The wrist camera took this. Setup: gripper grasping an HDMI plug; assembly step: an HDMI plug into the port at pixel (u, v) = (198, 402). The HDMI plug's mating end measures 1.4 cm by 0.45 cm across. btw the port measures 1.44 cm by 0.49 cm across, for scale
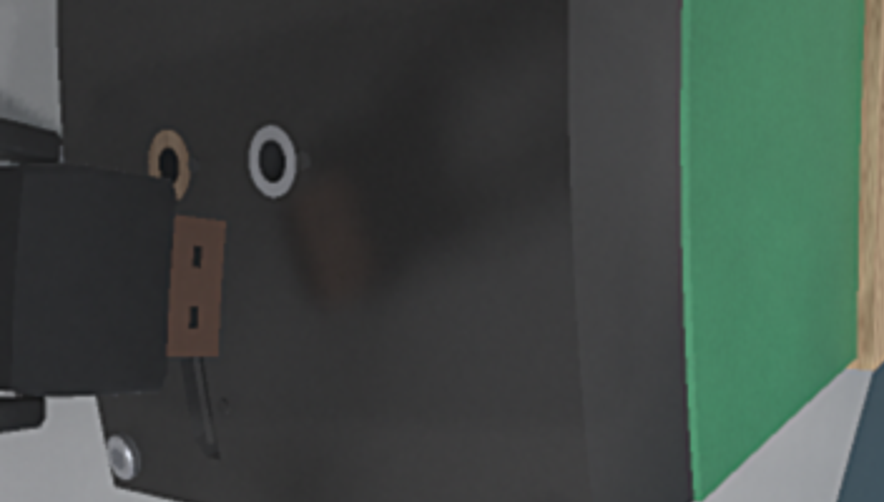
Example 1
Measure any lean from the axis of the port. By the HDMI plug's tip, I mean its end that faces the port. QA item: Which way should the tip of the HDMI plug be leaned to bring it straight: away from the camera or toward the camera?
The tip should be leaned 8° toward the camera.
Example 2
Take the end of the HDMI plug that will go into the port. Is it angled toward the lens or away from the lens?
Away from the lens
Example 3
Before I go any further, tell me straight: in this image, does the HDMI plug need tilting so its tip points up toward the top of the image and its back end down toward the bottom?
Yes
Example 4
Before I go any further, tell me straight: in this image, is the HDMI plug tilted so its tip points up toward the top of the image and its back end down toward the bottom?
No
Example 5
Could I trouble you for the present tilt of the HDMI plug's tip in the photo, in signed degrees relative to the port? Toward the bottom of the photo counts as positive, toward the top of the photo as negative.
+14°
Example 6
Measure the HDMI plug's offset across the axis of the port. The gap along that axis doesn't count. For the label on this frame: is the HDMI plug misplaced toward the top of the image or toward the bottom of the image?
Top
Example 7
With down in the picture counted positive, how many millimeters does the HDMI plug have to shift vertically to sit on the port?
12 mm
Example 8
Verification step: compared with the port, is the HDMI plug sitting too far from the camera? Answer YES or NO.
NO
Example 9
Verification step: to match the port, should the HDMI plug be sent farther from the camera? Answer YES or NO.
YES
